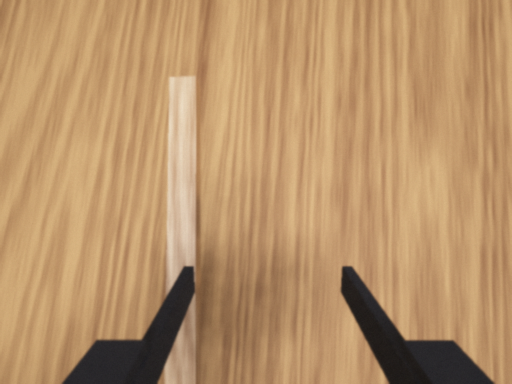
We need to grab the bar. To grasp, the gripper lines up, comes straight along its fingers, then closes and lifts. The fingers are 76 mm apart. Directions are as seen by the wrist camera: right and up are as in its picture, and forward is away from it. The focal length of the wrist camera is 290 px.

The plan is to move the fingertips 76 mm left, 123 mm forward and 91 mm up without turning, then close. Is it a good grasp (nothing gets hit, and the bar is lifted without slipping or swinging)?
Yes
